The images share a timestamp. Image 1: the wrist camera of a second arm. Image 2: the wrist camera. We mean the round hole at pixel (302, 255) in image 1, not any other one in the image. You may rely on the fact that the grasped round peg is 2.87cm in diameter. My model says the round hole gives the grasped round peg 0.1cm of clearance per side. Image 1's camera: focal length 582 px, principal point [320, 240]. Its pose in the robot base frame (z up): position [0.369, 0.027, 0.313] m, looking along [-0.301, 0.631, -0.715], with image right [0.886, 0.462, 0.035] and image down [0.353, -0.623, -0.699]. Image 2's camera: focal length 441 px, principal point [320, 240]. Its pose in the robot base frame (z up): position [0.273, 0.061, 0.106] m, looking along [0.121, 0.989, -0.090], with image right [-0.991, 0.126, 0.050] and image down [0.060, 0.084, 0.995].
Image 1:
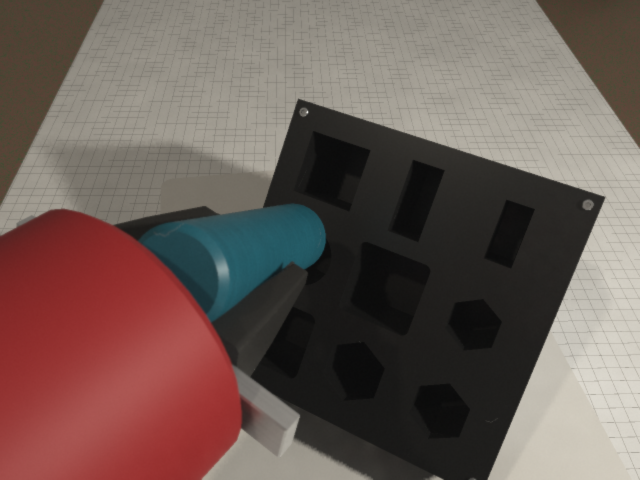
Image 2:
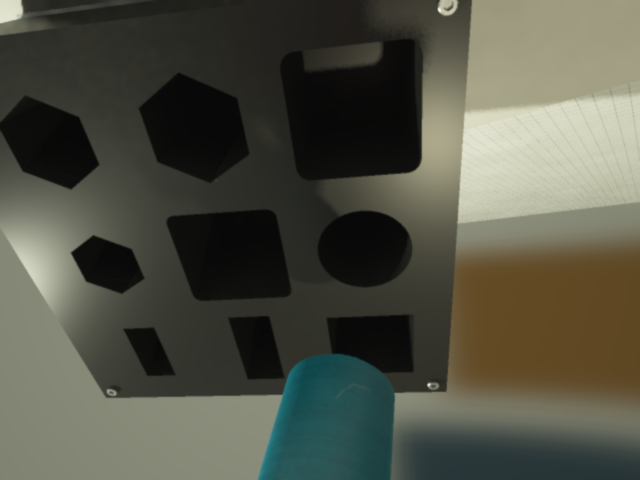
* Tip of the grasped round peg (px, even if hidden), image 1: [294, 236]
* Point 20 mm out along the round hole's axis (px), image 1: [287, 257]
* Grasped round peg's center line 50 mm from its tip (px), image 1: [253, 251]
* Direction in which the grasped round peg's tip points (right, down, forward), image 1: [0.24, -0.11, 0.96]
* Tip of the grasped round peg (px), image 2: [341, 386]
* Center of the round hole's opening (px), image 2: [364, 251]
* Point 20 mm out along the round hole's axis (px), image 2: [365, 291]
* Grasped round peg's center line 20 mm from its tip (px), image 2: [328, 456]
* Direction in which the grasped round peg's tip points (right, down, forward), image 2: [0.18, -0.54, 0.82]
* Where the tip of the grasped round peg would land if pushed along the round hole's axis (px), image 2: [344, 286]
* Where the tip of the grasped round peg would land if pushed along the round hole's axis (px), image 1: [325, 233]
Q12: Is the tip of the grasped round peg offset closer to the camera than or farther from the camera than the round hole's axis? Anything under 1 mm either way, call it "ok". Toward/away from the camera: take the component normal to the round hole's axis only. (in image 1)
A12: Closer
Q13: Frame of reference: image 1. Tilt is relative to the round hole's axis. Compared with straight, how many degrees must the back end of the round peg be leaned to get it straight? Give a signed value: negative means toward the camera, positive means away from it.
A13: +5°
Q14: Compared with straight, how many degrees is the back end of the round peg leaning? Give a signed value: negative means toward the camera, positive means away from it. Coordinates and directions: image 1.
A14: -5°
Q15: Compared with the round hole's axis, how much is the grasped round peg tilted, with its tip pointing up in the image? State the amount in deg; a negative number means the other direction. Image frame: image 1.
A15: 4
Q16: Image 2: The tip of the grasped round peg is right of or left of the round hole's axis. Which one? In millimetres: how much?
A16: Left, 6.7 mm
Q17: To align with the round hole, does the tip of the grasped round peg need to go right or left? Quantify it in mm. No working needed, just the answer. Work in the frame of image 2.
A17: Right, 6.7 mm
